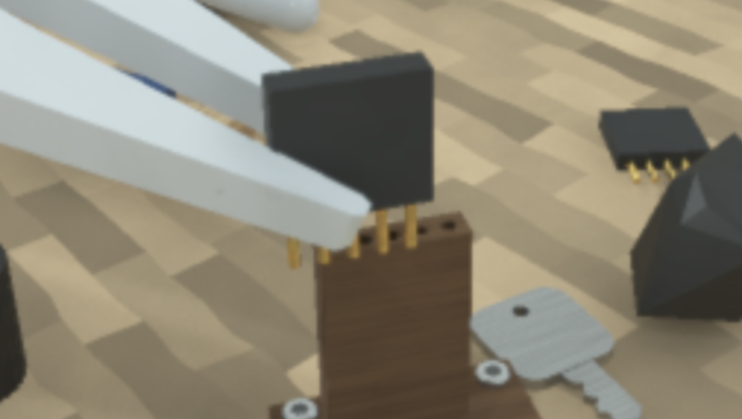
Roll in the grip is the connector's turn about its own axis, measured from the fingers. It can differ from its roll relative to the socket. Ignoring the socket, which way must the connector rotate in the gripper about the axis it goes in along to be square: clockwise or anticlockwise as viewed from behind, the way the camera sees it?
clockwise
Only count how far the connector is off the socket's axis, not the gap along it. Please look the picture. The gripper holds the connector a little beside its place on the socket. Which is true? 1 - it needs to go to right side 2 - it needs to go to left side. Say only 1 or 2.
1
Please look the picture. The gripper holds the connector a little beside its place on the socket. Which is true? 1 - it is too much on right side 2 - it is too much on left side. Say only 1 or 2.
2
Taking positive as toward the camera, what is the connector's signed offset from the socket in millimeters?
+7.0 mm
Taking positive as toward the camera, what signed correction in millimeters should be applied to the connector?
-7.0 mm
